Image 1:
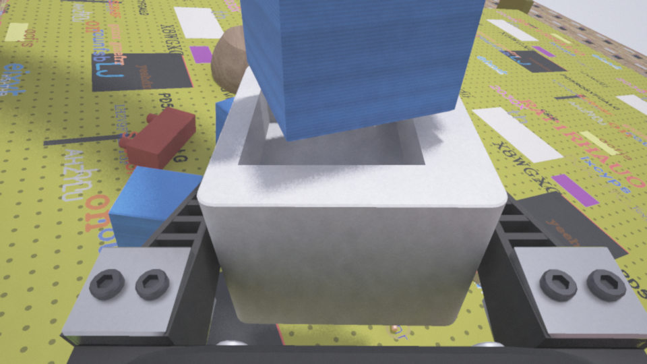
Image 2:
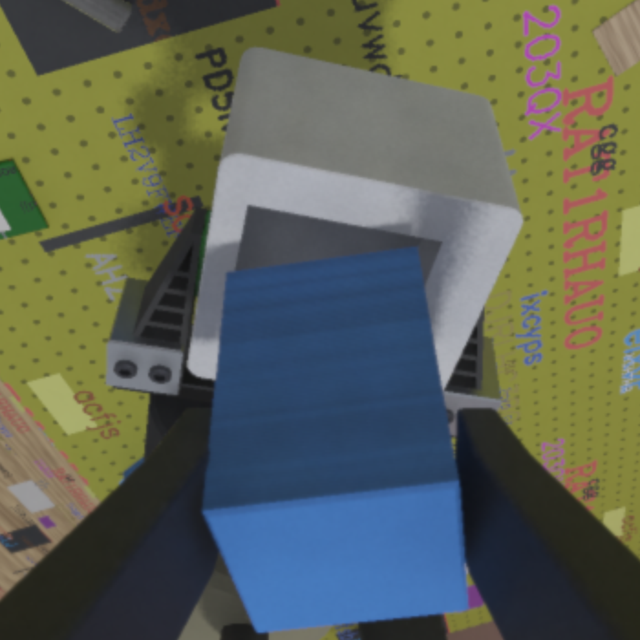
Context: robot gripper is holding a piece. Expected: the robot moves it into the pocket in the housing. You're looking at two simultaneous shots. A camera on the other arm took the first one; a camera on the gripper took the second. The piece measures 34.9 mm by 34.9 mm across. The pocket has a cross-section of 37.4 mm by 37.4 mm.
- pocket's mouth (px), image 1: (331, 114)
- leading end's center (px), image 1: (341, 86)
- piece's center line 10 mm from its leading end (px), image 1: (343, 41)
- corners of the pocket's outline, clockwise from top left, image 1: (264, 78), (401, 77), (425, 165), (237, 165)
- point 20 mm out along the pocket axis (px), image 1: (331, 28)
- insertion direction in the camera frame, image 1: [0.02, 0.74, 0.67]
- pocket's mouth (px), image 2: (325, 296)
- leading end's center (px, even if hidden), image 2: (335, 325)
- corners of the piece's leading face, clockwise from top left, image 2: (231, 272), (413, 247), (426, 372), (267, 392)
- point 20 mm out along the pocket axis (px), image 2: (323, 369)
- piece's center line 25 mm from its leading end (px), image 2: (340, 425)
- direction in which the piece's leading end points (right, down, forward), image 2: [-0.04, -0.66, 0.75]
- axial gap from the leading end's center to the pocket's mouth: 7.6 mm
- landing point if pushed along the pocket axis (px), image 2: (335, 299)
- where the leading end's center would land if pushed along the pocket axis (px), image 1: (340, 115)
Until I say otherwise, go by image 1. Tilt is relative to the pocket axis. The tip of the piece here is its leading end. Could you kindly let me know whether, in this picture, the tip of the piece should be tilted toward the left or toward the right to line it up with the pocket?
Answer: The tip should be tilted toward the right.
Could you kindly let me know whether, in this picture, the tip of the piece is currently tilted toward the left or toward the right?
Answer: The tip is tilted toward the left.
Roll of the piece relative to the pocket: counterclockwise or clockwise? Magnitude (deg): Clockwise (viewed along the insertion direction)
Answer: 21 degrees counterclockwise
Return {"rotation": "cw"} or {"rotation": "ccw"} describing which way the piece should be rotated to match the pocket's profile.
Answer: {"rotation": "cw"}
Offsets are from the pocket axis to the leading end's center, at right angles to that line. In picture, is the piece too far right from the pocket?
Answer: Yes
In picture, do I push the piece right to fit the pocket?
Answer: No
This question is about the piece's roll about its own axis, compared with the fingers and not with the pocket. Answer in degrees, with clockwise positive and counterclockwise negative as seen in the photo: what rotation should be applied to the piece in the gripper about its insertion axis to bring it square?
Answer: +8°
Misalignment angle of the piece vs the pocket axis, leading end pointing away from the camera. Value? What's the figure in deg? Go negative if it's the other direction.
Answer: -1
